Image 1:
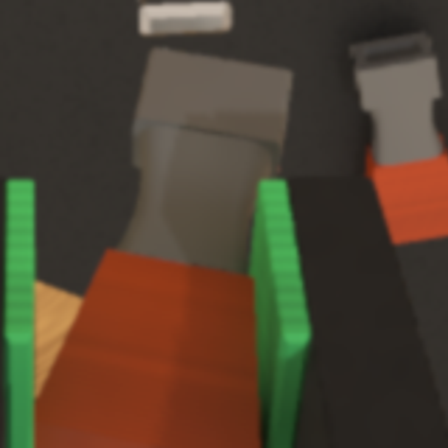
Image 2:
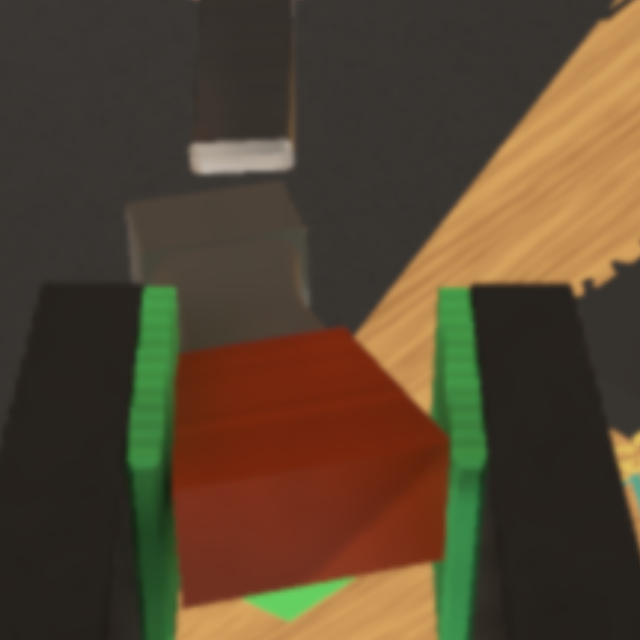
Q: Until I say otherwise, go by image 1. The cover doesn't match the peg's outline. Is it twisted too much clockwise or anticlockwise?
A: clockwise
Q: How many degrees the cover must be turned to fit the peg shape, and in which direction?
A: 3° counterclockwise
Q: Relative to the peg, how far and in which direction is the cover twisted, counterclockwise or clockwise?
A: It's twisted 3° clockwise.
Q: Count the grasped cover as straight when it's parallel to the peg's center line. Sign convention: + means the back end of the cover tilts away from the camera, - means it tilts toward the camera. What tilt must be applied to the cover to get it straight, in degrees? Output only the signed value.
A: -14
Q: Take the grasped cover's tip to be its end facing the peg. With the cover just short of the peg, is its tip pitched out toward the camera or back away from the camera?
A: Out toward the camera
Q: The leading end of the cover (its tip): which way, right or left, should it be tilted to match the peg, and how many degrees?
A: Left, 15°
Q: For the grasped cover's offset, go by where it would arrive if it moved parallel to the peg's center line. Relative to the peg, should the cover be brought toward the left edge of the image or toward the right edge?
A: It should be brought toward the left edge.
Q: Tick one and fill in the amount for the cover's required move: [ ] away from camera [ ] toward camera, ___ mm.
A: Toward camera, 1 mm
